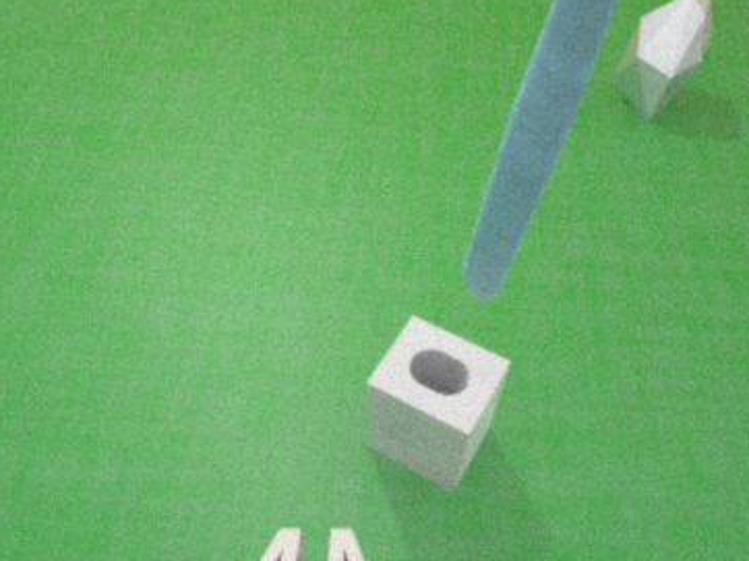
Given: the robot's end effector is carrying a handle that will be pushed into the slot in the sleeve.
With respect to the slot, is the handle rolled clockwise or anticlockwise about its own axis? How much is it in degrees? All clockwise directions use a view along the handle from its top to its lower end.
clockwise, 19°
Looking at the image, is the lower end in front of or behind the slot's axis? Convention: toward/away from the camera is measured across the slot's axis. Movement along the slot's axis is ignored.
behind
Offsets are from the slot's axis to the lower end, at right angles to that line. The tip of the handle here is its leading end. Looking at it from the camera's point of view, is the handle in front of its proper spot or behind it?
behind
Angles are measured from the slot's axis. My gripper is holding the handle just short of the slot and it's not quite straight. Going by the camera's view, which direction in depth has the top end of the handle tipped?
Toward the camera
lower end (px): (477, 288)
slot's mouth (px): (439, 371)
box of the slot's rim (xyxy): [409, 349, 469, 395]
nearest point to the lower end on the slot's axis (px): (450, 304)
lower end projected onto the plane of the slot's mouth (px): (463, 356)
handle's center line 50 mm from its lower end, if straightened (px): (518, 99)
